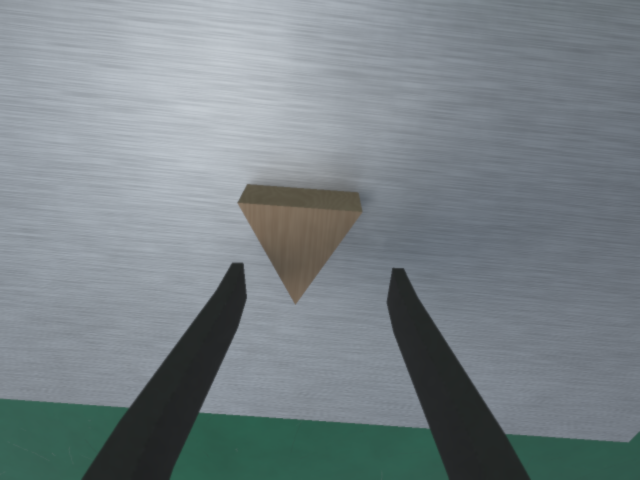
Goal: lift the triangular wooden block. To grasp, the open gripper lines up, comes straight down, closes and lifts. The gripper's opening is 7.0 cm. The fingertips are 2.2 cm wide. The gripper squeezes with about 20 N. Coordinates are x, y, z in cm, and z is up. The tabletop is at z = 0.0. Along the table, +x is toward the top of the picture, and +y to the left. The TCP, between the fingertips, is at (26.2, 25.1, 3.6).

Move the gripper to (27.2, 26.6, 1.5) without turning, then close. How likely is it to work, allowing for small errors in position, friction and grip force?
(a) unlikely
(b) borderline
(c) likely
b
